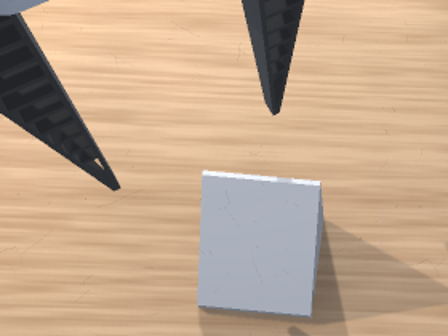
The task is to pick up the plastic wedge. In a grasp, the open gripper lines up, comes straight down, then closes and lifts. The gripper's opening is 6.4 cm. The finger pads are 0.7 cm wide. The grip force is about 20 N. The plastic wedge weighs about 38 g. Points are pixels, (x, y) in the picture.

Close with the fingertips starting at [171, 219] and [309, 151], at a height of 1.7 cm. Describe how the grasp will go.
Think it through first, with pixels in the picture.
Way in: clear.
The fingers overlap it by 1.9 cm from their tips.
They meet a corner or a slope.
That's too steep for friction to hold.
Answer: It slips out as the fingers close.
